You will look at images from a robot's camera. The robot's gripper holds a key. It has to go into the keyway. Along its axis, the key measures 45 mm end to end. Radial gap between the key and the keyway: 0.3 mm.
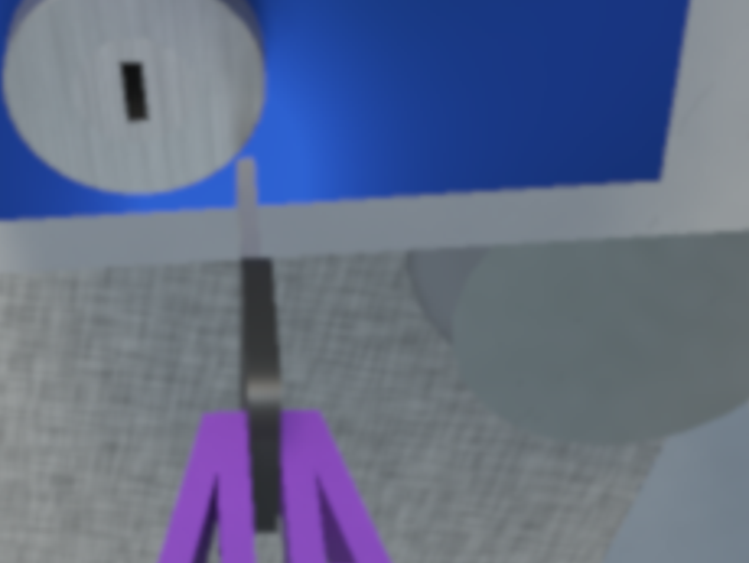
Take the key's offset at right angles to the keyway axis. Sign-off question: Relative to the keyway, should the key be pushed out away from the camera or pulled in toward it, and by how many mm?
In toward the camera, 9.5 mm

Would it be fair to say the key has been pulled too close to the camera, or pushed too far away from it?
pushed

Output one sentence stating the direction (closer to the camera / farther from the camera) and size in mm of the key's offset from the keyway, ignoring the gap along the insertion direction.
The key is 9.5 mm farther from the camera.

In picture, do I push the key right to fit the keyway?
No

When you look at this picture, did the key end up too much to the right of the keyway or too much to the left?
right

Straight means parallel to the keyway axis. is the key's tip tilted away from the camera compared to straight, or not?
no

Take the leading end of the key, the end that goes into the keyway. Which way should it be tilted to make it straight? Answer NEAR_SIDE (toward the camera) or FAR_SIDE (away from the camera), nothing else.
FAR_SIDE
